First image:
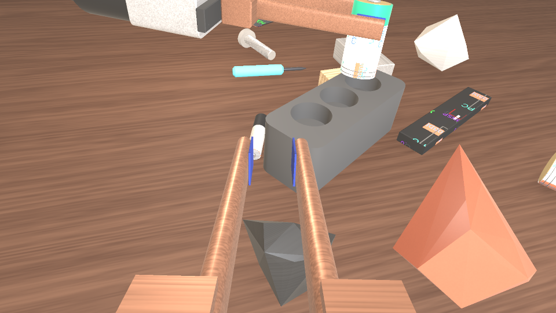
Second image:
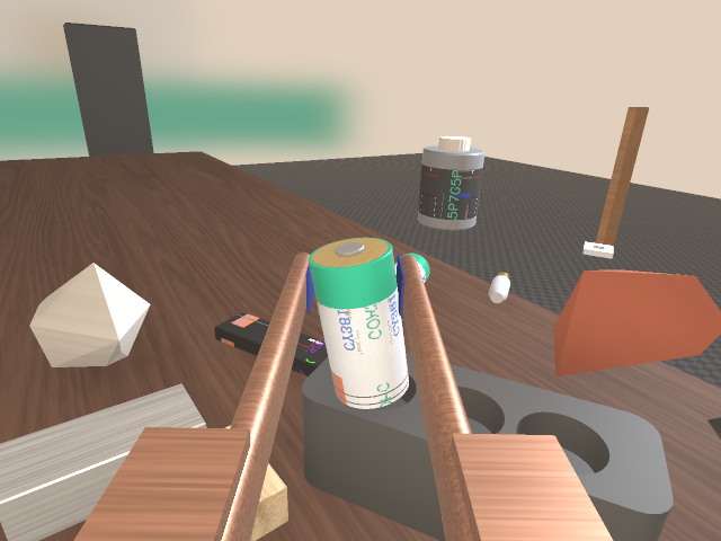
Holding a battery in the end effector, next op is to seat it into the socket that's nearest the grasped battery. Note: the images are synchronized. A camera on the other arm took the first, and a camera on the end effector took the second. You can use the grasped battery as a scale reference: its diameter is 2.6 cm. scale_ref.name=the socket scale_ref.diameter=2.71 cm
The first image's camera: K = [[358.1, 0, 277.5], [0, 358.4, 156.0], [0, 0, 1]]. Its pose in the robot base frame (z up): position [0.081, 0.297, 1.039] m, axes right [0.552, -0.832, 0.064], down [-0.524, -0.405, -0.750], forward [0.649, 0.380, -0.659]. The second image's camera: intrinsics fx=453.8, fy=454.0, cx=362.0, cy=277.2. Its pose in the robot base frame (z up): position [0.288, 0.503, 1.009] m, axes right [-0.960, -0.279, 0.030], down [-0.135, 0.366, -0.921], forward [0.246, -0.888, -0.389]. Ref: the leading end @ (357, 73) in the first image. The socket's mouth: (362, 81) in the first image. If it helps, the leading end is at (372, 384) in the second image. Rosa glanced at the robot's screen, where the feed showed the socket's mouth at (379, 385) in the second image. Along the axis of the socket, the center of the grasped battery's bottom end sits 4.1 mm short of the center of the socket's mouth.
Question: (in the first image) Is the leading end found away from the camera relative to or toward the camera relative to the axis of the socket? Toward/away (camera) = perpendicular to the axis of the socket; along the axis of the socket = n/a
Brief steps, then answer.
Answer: The first image: leading end at (357, 73), socket at (362, 81)
The second image: leading end at (372, 384), socket at (379, 385)
Let g be the gap along the axis, d the offset away from the first image's camera, and s the offset to the right in the first image
s ≈ -5.4 mm
In the first image it looks 5.0 mm out along the axis: 0.89 g + 0.46 d + 0.01 s = 5.0
In the second image it looks -2.5 mm across the axis (right is positive): -1.0 d - 0.09 s = -2.5
Solving: g = 4.1 mm, d = 3.0 mm
=> Away
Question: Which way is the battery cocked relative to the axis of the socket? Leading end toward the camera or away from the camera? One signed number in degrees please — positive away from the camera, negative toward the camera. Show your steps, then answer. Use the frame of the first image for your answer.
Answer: If it were straight, the battery would be seen about 63° from end-on
It's seen about 73° from end-on
Its rear end leans 73 - 63 = 10° away from the camera, so its leading end points toward the camera
=> -10
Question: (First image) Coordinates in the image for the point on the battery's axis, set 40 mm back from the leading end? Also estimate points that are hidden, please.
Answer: (370, 17)
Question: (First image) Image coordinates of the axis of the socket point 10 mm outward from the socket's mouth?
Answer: (366, 69)
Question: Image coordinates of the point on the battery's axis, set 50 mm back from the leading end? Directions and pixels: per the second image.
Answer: (349, 251)
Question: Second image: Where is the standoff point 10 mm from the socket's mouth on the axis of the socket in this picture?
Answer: (380, 361)
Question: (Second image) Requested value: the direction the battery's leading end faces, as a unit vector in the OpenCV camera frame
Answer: [0.14, 0.91, 0.40]
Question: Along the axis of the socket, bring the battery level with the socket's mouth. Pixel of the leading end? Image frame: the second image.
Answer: (371, 394)
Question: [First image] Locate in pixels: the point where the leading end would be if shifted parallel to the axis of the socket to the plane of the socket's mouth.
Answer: (356, 78)
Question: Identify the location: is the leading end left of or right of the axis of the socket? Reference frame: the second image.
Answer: Left
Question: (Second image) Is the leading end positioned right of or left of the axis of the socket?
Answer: Left
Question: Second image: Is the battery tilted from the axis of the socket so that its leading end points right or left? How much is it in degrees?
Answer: Right, 10°
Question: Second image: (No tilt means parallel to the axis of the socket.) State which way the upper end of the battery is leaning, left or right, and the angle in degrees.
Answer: Left, 10 degrees
